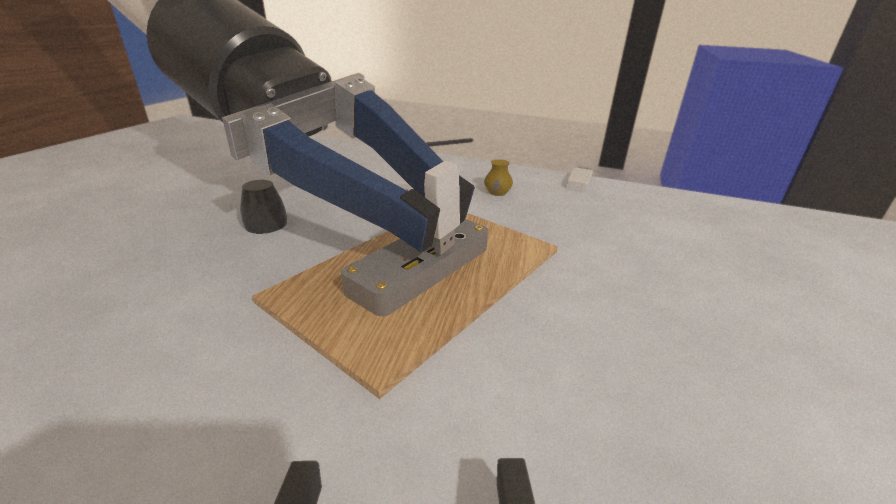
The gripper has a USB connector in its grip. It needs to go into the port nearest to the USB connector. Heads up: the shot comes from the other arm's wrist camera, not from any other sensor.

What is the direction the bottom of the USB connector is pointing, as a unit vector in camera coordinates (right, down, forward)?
[0.03, 0.78, 0.62]
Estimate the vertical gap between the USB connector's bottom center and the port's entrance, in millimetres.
3.7 mm
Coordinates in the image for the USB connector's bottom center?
(444, 248)
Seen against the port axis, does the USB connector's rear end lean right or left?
Left
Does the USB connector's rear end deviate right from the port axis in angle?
No
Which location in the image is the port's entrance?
(437, 249)
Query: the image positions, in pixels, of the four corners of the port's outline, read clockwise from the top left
(426, 251), (441, 243), (448, 246), (433, 255)
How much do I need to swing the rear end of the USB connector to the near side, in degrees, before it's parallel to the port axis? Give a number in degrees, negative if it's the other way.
-8
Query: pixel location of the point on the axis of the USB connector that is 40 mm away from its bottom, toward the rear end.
(441, 181)
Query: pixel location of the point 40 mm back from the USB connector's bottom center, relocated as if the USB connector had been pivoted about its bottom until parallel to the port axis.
(447, 176)
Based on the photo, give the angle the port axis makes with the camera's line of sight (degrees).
59°
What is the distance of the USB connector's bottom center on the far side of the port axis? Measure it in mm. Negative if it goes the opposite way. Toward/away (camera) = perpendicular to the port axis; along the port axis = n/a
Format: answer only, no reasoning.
-5.1
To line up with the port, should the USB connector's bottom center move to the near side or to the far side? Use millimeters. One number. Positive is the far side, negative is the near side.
+5.1
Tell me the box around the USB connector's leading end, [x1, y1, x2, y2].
[434, 241, 455, 255]
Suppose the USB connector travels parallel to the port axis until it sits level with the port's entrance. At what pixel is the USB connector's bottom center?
(444, 254)
